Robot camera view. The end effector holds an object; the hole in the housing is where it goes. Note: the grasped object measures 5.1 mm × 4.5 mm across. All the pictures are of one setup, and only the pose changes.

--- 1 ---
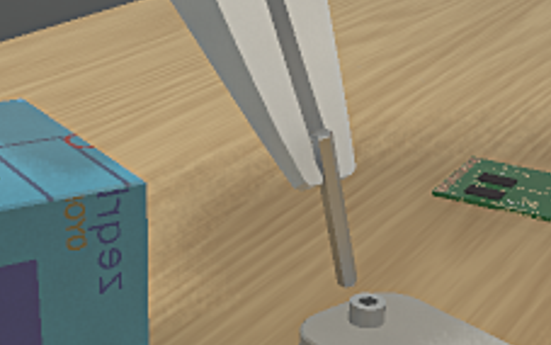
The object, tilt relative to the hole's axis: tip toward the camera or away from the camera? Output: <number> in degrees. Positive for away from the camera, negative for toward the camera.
11

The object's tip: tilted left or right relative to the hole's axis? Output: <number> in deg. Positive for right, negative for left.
12
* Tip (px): [347, 282]
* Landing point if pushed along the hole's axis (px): [346, 303]

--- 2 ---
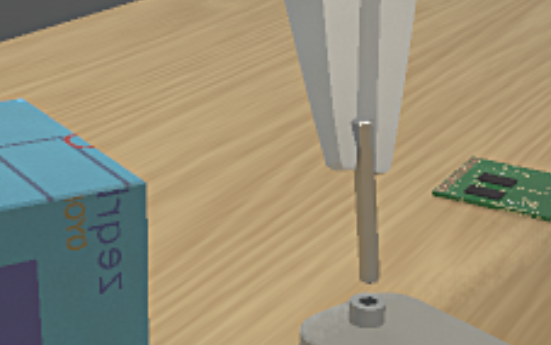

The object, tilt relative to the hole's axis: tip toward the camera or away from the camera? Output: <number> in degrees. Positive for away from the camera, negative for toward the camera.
3

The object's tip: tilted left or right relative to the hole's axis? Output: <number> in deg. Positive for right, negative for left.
7
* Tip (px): [370, 280]
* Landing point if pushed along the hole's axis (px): [368, 301]

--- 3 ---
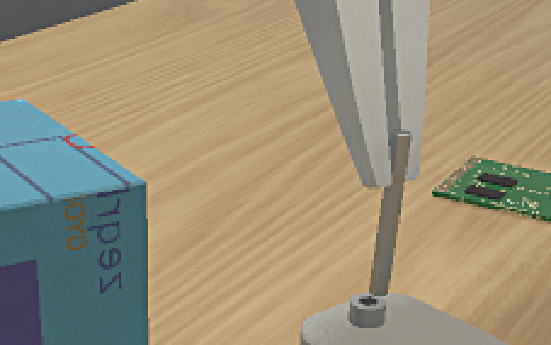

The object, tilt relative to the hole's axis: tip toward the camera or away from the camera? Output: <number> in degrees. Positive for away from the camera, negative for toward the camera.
-2

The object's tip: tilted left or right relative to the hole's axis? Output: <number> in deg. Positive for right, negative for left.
-2
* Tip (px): [378, 293]
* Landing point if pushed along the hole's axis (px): [377, 301]

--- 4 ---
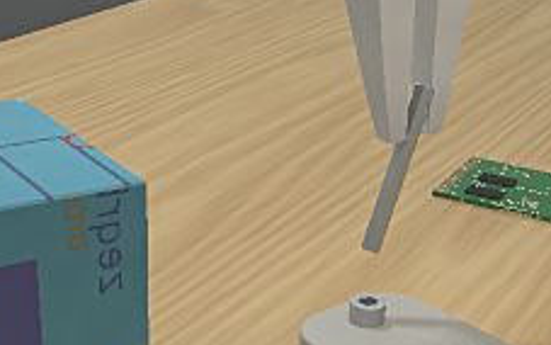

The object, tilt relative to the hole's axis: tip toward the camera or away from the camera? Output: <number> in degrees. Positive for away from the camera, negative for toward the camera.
-14

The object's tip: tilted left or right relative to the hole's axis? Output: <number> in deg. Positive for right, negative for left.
-13
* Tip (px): [370, 250]
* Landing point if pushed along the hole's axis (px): [365, 294]

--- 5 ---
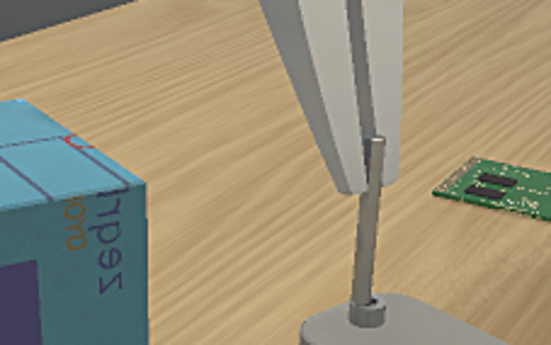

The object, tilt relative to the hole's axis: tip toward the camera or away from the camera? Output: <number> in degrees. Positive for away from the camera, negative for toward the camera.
-6

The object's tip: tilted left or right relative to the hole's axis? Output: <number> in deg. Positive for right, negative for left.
0
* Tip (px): [360, 302]
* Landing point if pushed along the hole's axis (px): [360, 303]
